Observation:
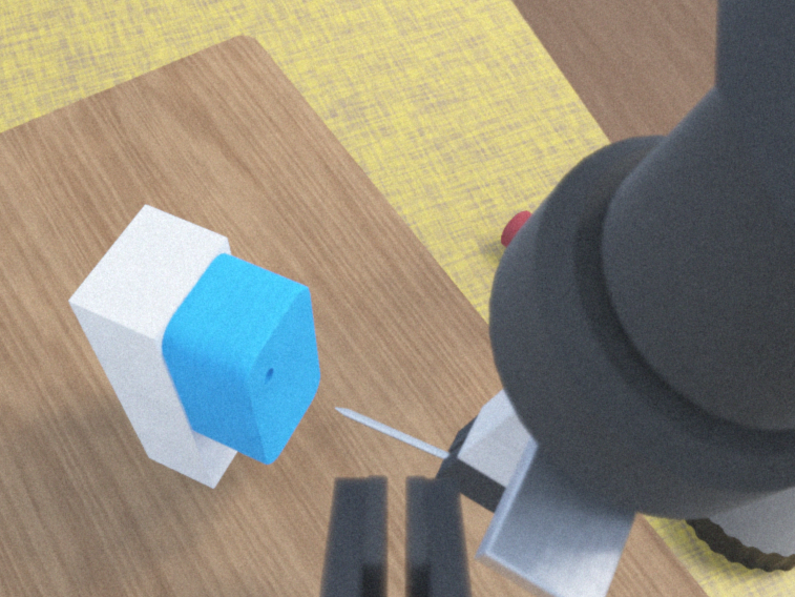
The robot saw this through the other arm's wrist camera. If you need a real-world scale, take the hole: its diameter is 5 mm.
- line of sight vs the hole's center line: 71°
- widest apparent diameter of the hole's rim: 18 px
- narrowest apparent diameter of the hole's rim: 6 px
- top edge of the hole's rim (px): (272, 368)
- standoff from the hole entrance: 21.7 mm
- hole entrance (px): (268, 376)
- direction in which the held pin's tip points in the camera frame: [-0.90, -0.38, 0.22]
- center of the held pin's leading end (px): (335, 407)
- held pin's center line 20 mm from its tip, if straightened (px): (400, 436)

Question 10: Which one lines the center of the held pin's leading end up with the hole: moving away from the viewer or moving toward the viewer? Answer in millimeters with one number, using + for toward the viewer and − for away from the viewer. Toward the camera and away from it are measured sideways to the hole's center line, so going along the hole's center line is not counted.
-0.7
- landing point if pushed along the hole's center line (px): (267, 377)
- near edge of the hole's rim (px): (266, 374)
